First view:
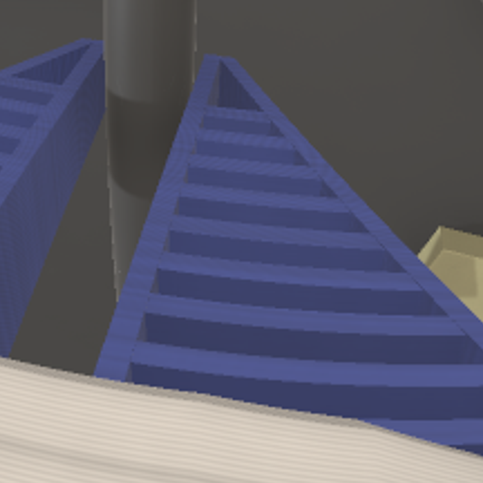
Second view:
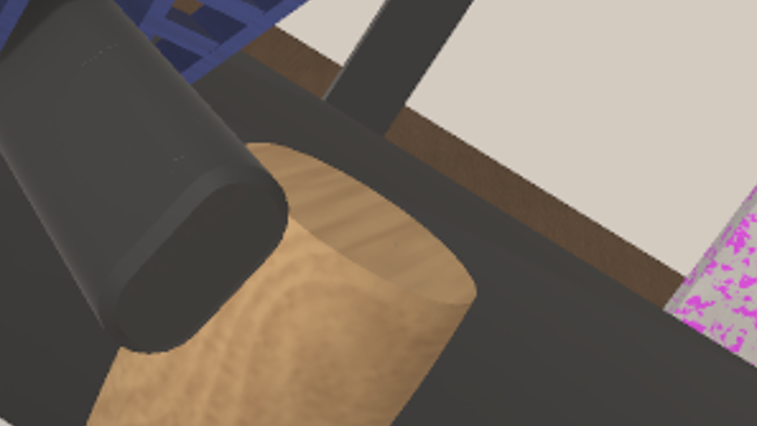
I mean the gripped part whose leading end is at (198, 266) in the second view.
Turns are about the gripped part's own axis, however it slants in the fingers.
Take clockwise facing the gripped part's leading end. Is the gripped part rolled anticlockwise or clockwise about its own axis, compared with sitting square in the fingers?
Clockwise
